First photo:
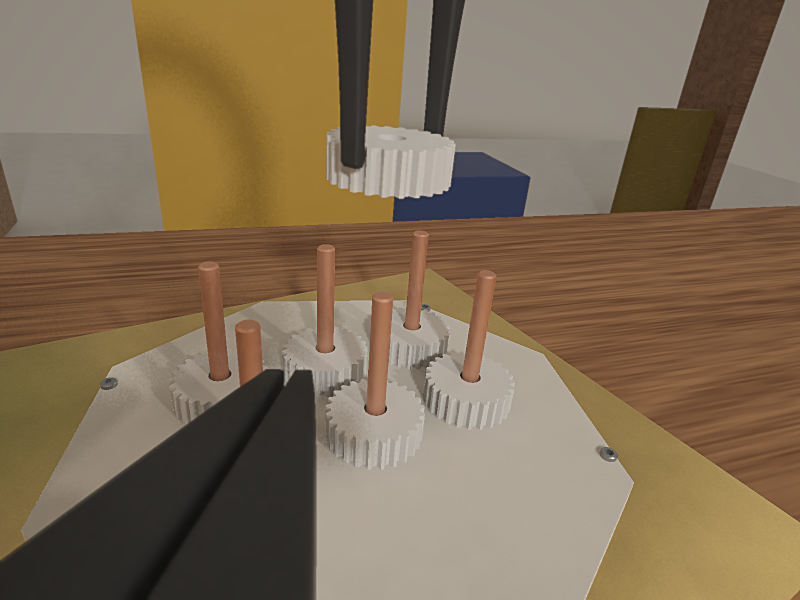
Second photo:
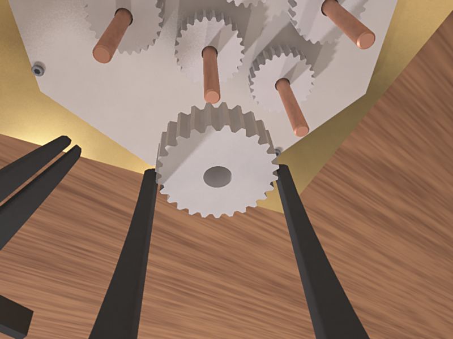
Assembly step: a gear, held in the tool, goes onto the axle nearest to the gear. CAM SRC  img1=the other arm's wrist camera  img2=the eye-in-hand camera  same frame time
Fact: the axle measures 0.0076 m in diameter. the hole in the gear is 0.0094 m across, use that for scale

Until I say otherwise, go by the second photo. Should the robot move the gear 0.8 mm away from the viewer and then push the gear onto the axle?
Yes. It's already straight, so go ahead.
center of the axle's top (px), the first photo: [382, 295]
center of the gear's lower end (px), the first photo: [388, 179]
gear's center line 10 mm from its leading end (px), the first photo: [390, 148]
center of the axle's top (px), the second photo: [212, 97]
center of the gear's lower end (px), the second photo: [215, 152]
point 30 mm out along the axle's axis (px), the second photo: [214, 135]
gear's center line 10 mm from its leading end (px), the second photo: [217, 170]
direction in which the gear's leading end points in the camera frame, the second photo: [-0.07, -0.65, 0.76]
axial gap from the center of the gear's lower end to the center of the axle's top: 41.5 mm
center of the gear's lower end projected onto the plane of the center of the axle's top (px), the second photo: [212, 95]
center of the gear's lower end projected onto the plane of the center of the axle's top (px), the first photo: [381, 294]
